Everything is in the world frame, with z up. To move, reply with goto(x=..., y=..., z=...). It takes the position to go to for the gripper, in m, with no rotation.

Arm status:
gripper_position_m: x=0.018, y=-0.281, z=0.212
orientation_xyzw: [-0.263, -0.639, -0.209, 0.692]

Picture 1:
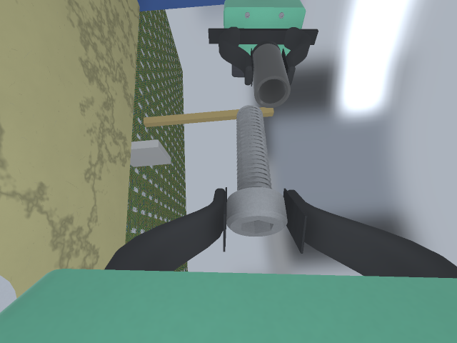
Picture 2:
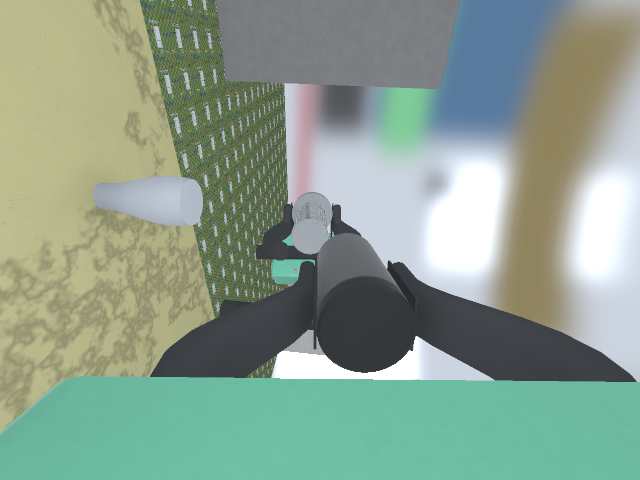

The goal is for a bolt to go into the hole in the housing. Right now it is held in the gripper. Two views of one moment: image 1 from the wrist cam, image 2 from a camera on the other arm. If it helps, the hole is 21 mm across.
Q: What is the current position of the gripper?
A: x=0.018, y=-0.281, z=0.212
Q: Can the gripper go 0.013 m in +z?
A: goto(x=0.018, y=-0.281, z=0.225)
